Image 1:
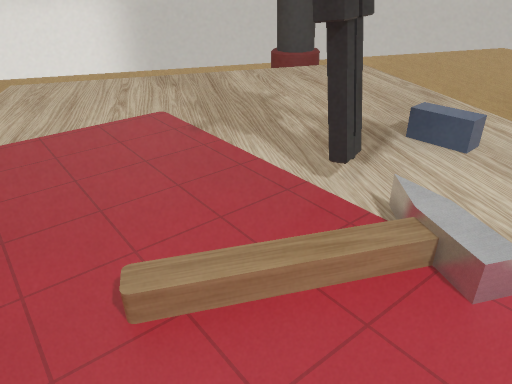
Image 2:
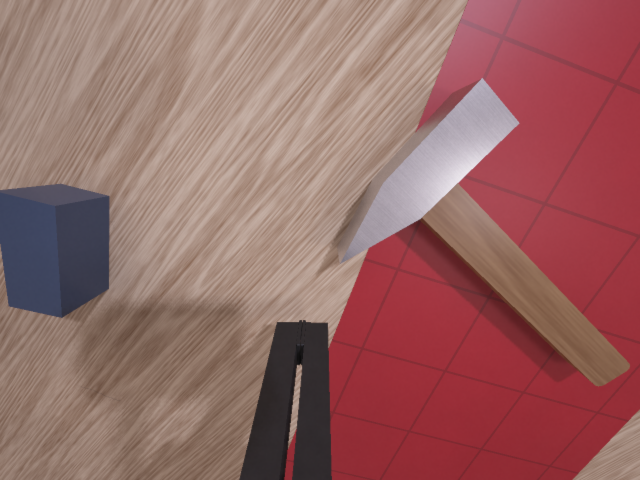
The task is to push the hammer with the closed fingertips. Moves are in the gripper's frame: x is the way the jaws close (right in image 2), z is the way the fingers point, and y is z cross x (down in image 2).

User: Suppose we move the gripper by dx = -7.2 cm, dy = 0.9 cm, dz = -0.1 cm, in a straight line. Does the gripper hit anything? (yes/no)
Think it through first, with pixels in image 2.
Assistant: Path of the gripper's tip: (303, 329) to (171, 341)
Height above the table: 1.8 cm to 1.8 cm
Nothing is in the way.
Answer: no
